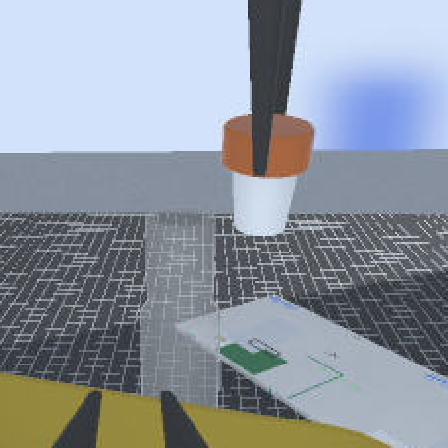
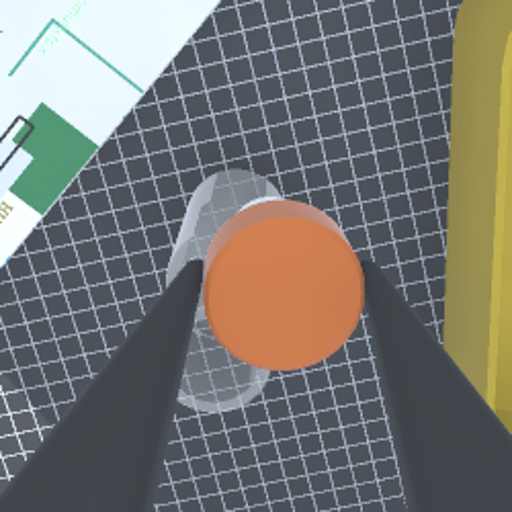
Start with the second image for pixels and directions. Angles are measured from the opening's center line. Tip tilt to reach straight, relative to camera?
4° toward the camera.

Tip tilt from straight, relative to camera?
4° away from the camera.

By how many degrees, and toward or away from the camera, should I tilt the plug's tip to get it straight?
4 degrees, toward the camera.

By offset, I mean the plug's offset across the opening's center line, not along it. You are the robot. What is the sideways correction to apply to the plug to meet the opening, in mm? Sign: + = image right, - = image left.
-10 mm

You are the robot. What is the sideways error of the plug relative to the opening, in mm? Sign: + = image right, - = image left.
+10 mm

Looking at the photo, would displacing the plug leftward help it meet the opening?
Yes

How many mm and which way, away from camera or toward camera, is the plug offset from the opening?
35 mm toward the camera.

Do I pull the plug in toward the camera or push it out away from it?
Push it out away from the camera, 35 mm.

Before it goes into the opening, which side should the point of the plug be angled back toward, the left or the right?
It should be angled back toward the right.

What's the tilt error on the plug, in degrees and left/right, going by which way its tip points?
5° left
